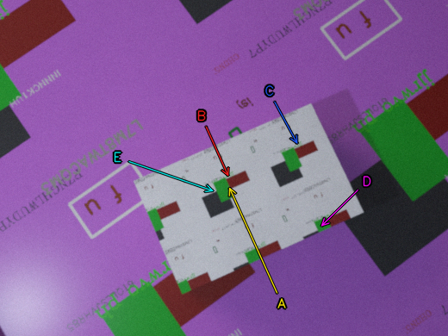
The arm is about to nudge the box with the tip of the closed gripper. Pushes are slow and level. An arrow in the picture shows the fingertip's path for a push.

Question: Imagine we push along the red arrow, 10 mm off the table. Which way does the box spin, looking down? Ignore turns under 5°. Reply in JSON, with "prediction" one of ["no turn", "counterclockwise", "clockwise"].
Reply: {"prediction": "no turn"}
